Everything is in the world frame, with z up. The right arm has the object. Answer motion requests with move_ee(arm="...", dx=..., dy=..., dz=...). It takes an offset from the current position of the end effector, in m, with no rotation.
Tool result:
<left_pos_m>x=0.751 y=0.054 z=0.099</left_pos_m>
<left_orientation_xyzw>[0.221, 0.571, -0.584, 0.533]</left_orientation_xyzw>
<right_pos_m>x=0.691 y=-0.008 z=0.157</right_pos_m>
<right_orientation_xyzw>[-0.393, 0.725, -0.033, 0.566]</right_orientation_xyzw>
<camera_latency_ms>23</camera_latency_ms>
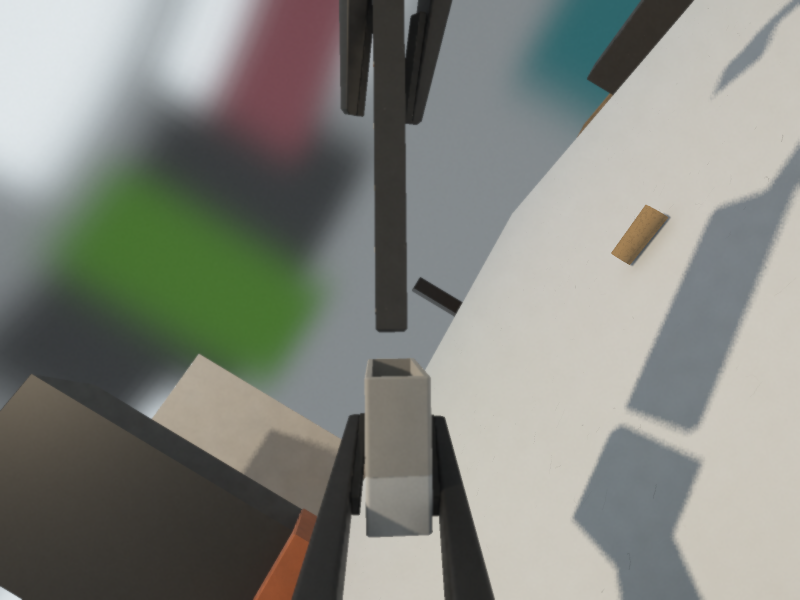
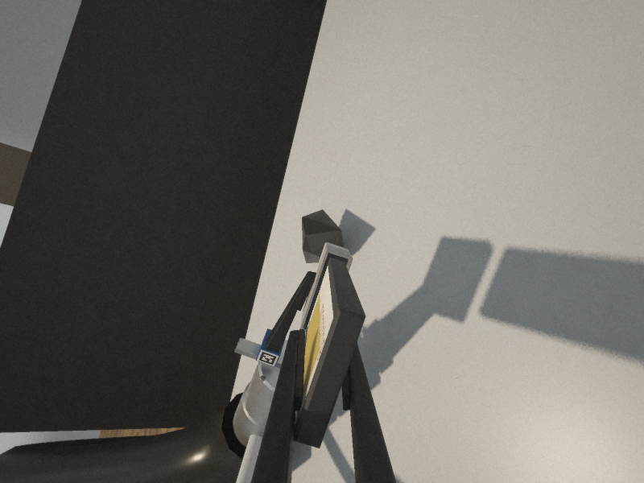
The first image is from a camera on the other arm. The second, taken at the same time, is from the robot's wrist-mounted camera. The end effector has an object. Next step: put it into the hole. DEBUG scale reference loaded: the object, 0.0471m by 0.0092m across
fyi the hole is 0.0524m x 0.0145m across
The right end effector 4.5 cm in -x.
move_ee(arm="right", dx=-0.045, dy=0.000, dz=0.000)
